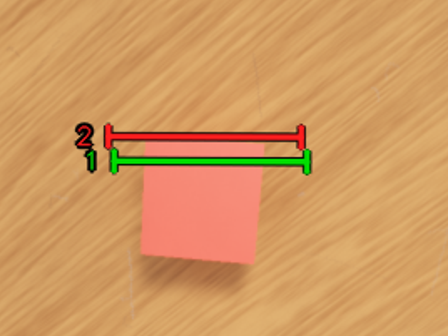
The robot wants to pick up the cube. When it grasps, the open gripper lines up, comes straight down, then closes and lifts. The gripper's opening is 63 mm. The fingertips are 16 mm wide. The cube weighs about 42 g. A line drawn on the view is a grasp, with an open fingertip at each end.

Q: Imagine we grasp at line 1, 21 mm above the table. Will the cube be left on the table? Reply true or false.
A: false
